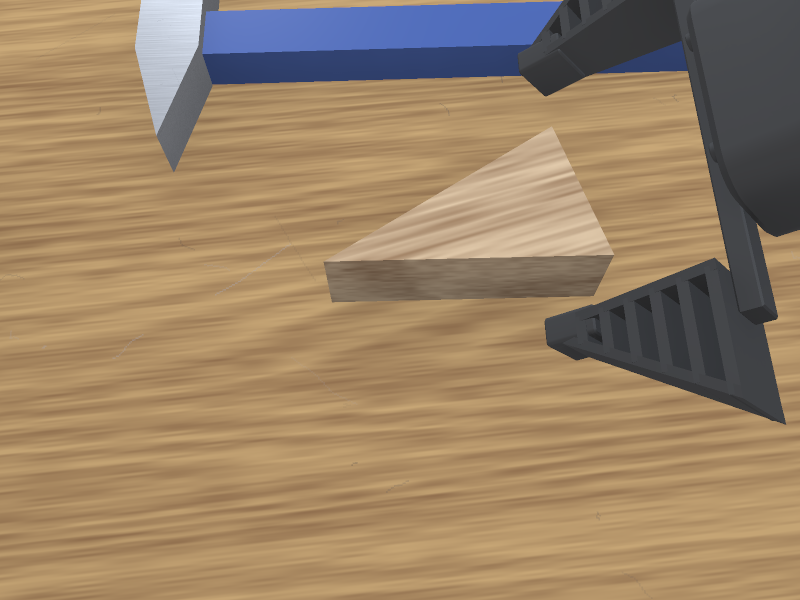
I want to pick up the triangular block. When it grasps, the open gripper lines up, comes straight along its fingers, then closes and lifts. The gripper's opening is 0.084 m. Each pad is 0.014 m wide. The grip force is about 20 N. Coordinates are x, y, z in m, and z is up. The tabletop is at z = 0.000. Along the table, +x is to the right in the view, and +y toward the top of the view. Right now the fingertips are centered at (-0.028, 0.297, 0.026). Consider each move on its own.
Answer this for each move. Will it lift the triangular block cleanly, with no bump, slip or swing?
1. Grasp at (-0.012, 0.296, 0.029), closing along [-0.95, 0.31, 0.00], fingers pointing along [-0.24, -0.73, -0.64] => No
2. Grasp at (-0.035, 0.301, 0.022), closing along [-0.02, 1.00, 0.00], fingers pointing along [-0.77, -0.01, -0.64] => Yes
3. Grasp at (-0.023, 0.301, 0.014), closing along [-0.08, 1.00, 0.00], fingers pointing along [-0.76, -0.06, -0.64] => Yes
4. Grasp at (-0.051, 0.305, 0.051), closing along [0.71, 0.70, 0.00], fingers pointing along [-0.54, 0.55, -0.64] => No
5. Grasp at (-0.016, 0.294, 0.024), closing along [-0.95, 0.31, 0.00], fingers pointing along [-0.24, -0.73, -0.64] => No
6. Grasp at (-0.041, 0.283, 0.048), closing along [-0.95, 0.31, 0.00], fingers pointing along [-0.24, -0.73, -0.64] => No
